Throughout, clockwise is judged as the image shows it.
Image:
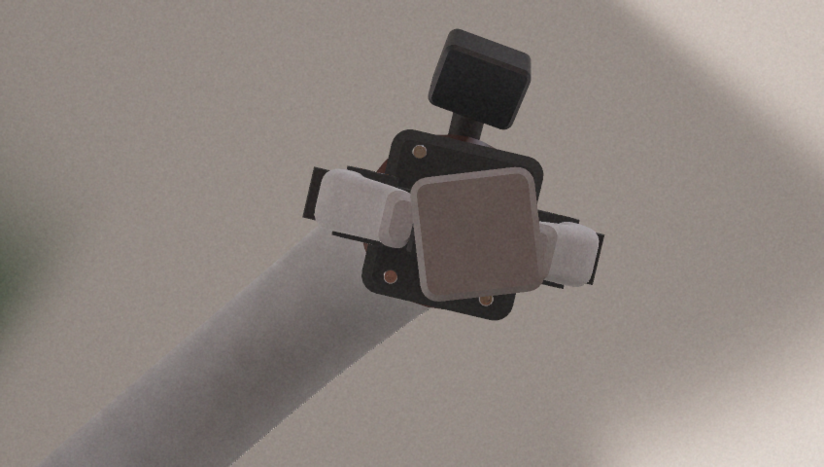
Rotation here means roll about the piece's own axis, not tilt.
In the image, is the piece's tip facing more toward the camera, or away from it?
toward

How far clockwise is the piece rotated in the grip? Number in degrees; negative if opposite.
-20

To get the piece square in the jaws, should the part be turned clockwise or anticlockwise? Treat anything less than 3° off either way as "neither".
clockwise
